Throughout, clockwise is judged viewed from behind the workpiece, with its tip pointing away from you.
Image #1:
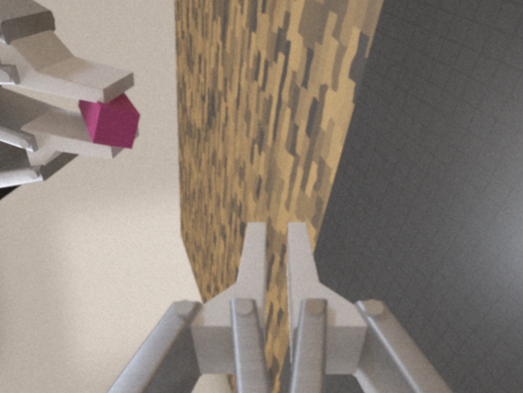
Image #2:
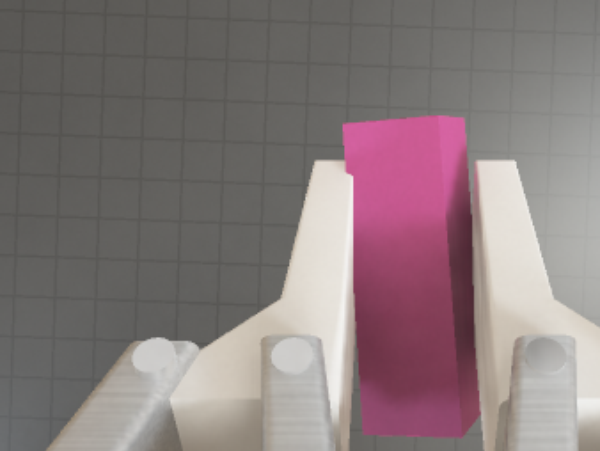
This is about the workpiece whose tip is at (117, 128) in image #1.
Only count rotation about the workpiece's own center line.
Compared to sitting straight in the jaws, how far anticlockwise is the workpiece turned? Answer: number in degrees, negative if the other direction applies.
+19

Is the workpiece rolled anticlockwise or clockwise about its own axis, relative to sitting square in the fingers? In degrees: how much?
19° anticlockwise
